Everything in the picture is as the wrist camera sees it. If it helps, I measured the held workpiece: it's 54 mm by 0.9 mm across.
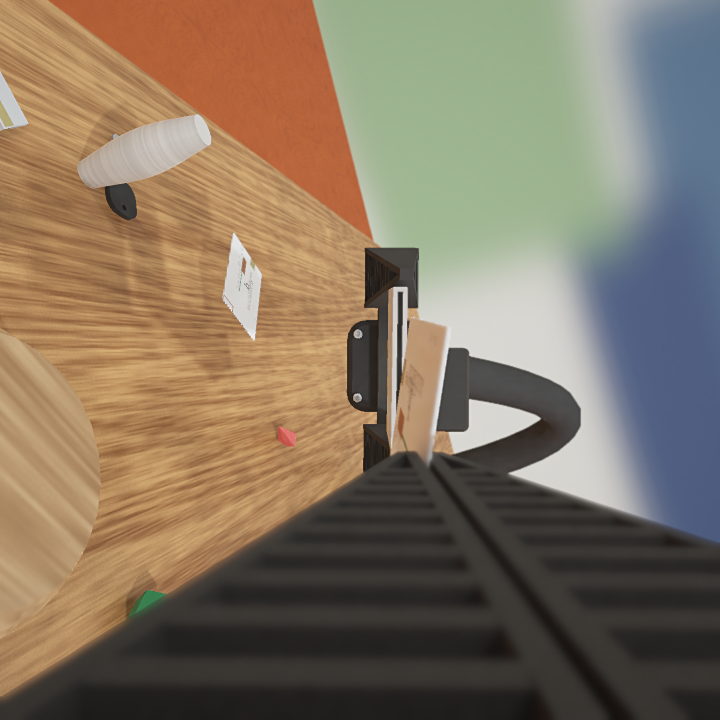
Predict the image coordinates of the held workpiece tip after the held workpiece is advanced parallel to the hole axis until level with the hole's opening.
(398, 393)

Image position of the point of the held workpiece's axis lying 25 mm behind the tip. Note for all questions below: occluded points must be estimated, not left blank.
(405, 410)

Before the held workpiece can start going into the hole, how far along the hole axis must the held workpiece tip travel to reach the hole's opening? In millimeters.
Unclear when looking along the axis: roughly 1 to 23 mm. A look from the side would settle it.

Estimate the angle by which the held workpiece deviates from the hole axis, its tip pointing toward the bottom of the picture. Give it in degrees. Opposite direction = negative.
0

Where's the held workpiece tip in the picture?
(399, 397)

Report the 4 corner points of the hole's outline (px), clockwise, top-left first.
(397, 292), (403, 292), (400, 448), (395, 448)

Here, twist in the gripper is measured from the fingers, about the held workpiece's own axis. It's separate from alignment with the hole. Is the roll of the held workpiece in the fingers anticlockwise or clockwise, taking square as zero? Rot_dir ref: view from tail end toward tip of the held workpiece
Clockwise

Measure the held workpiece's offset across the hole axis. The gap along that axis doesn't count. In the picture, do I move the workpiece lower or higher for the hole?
Move it higher in the picture.

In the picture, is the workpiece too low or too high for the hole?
It's too low in the picture.

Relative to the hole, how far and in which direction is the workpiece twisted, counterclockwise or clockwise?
It's twisted 7° clockwise.

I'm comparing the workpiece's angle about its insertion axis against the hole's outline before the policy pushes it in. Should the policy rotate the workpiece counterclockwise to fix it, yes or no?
Yes.

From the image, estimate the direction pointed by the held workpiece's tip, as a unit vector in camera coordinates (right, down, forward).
[0.00, -0.09, 1.00]

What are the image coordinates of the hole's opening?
(399, 371)
